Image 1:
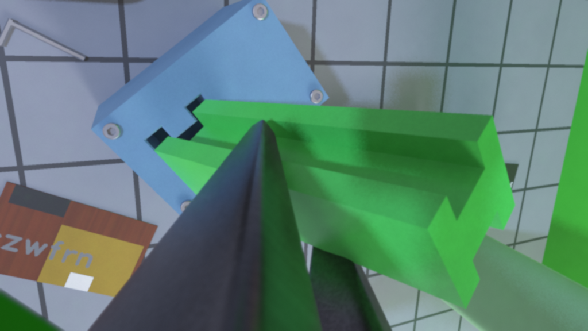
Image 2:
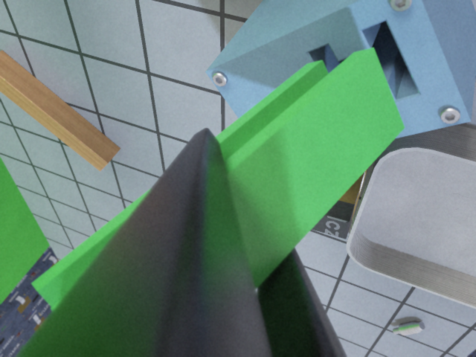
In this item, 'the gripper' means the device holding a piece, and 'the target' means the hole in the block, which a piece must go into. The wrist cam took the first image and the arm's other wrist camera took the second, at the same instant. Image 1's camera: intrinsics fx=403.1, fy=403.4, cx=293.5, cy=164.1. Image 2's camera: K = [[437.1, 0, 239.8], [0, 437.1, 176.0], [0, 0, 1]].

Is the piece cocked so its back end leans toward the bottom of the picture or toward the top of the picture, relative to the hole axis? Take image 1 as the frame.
Up
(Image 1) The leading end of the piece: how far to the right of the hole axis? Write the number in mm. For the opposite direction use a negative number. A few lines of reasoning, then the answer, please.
Tip at [202, 150], hole at [197, 142]
Gap along the axis ≈ 14.0 mm
Pushed straight in, it lands at [197, 143]
Its miss has a component of 0.0 px right
Scale that way ≈ 2.23 px/mm
Offset = 0.0 / 2.23 = 0.0 mm
Final answer: 0.0
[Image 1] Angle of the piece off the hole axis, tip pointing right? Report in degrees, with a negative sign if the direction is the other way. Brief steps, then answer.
Tip at [202, 150]
50 mm back along its center line: [278, 167]
If it were straight, that would be at [232, 186]
The difference has a component of 49.3 px right
At about 2.97 px/mm, that's 49.3 / 2.97 = 16.6 mm
Its back end leans asin(16.6 / 50) = 19° that way, so its tip points left
Final answer: -19
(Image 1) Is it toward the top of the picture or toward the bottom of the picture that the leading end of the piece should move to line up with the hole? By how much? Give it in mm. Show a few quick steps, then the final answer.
Tip at [202, 150], hole at [197, 142]
Gap along the axis ≈ 14.0 mm
Pushed straight in, it lands at [197, 143]
Its miss has a component of 0.2 px toward the bottom of the picture
Scale that way ≈ 2.14 px/mm
Offset = 0.2 / 2.14 = 0.1 mm
Final answer: Up, 0.1 mm
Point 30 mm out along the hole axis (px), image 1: [210, 159]
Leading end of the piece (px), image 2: [353, 94]
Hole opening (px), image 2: [362, 73]
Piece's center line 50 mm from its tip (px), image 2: [263, 177]
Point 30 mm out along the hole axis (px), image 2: [343, 121]
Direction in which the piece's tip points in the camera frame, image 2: [0.67, -0.59, 0.44]
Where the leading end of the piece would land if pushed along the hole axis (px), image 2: [362, 73]
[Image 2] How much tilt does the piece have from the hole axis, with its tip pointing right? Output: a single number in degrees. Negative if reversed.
19
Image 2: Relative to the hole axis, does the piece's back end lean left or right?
Left
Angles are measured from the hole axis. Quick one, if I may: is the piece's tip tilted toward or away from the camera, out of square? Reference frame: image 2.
Toward
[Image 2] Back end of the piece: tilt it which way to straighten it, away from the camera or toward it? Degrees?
Toward the camera, 6°
